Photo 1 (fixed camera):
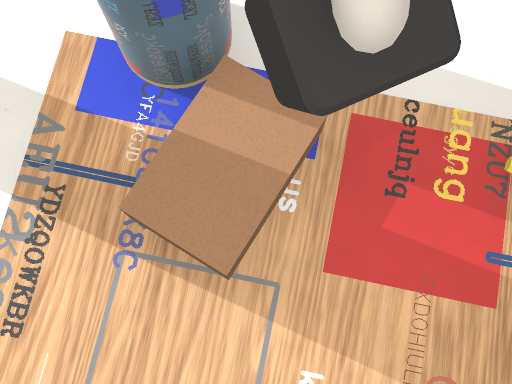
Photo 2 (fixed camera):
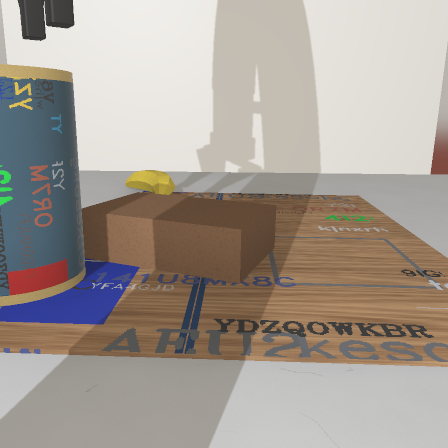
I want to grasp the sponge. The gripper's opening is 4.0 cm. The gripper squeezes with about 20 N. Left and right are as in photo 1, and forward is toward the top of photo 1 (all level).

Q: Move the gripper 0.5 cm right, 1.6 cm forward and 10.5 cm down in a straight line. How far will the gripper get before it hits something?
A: About 2.1 cm
